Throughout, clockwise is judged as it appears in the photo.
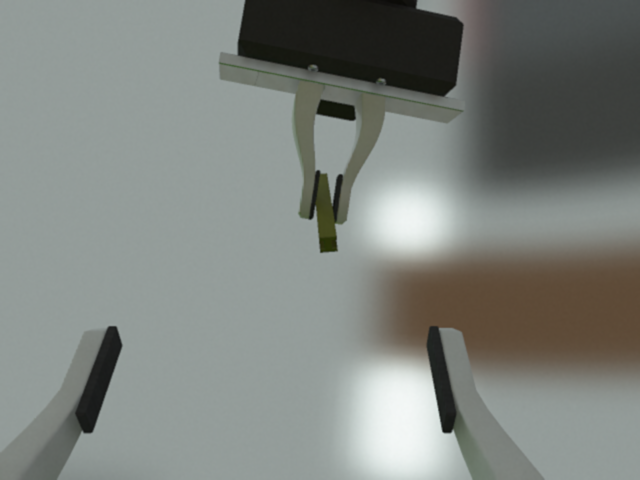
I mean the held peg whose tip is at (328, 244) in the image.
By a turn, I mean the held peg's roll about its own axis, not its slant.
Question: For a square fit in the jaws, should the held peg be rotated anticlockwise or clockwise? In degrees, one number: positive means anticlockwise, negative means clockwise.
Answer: -16
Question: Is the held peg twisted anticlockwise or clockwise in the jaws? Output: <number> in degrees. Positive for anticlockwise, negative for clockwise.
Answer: 16
